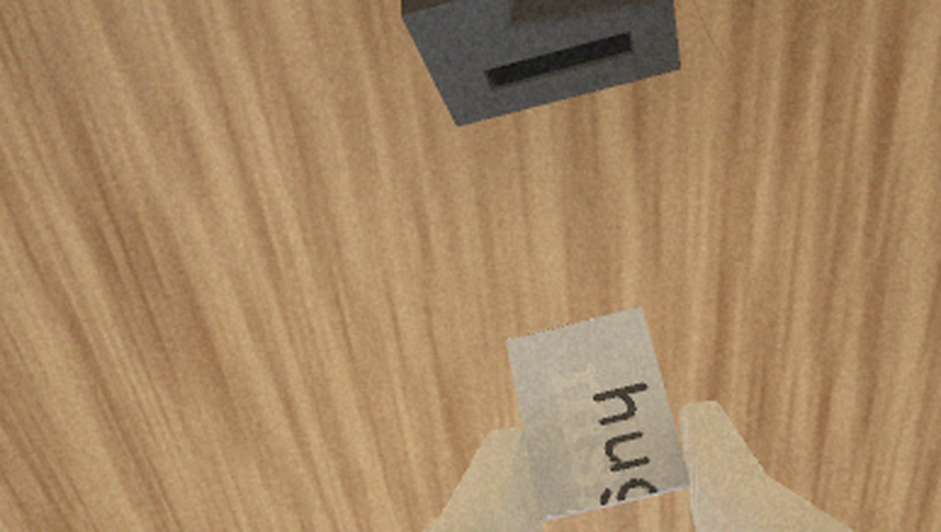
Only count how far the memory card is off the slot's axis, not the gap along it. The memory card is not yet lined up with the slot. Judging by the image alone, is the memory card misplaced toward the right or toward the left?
Toward the left
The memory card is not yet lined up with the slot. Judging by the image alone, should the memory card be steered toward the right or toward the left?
Toward the right
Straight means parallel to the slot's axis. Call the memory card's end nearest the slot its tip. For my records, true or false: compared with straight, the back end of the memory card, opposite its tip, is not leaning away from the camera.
False
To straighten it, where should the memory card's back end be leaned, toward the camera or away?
It should be leaned toward the camera.
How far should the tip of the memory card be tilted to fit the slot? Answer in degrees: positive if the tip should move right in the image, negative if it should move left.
+6.5°
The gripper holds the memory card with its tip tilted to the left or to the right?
The tip is tilted to the left.
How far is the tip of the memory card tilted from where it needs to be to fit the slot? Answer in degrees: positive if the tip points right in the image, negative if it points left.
-6.5°
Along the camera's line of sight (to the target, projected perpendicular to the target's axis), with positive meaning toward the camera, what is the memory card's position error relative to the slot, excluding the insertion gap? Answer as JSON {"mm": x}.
{"mm": -16}
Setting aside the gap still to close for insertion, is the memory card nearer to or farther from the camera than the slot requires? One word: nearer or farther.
farther
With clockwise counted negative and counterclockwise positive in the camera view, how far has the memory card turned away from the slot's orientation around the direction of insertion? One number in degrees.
-4.7°
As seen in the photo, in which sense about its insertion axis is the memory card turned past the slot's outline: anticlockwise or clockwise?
clockwise
